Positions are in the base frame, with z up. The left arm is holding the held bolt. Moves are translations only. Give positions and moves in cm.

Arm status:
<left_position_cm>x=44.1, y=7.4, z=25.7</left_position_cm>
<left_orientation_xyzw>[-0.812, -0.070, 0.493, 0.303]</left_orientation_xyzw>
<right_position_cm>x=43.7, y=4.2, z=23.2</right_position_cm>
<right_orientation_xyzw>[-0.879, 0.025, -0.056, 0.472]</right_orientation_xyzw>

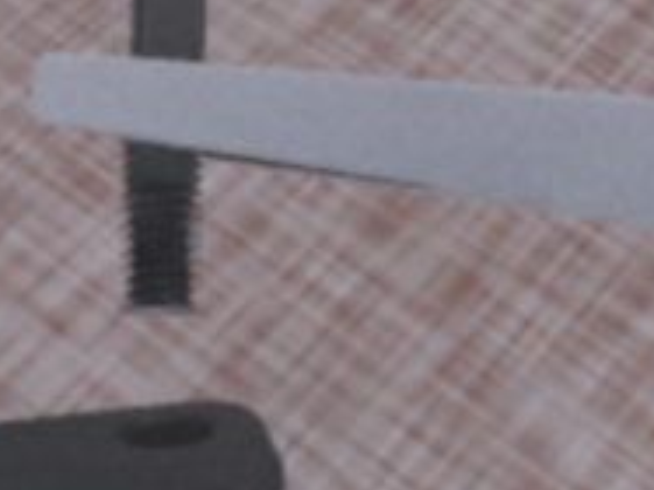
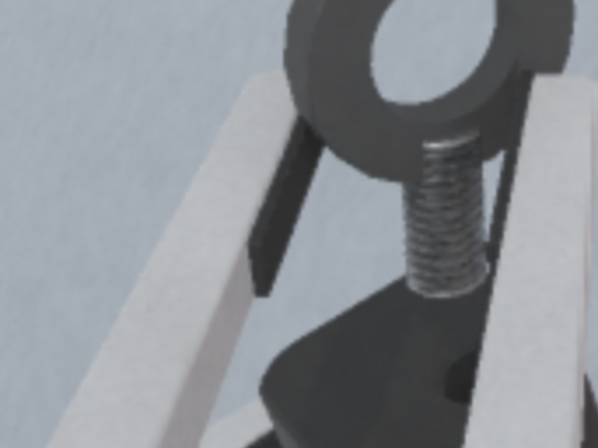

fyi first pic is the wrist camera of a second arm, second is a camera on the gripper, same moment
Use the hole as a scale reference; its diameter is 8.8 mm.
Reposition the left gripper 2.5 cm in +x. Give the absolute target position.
x=46.6, y=7.4, z=25.7
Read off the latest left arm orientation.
[-0.812, -0.070, 0.493, 0.303]
